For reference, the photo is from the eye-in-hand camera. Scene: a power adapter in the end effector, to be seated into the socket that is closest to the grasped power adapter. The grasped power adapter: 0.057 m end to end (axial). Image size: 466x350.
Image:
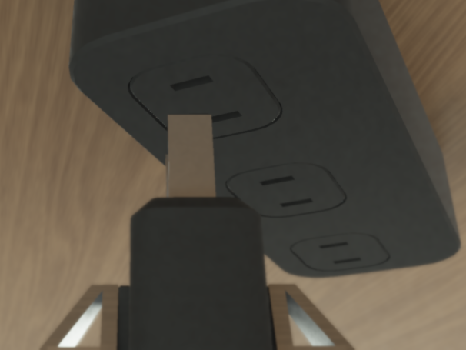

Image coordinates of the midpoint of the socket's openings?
(207, 101)
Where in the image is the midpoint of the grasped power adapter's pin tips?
(187, 135)
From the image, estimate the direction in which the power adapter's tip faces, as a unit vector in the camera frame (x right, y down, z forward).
[-0.01, -0.85, 0.53]
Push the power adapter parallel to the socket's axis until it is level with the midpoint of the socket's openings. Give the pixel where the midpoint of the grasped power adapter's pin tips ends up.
(186, 76)
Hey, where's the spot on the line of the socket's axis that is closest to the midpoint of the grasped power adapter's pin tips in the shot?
(208, 157)
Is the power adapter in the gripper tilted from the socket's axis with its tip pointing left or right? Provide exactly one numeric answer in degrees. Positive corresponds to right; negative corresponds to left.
-1
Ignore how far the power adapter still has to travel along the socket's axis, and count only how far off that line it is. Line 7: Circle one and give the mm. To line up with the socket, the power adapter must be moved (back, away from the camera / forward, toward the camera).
Back, away from the camera, 7.9 mm
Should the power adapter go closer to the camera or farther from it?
Farther
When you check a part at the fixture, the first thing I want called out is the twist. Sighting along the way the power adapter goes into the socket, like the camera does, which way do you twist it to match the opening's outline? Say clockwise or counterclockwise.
counterclockwise
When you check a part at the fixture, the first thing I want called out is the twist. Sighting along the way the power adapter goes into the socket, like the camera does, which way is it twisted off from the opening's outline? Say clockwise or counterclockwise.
clockwise
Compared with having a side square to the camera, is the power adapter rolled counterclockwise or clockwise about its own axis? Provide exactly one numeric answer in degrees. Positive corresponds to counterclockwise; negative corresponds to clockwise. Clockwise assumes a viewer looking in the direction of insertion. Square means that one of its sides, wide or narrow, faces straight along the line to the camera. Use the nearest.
-3
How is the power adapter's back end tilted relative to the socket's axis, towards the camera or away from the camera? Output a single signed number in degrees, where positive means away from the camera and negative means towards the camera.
0
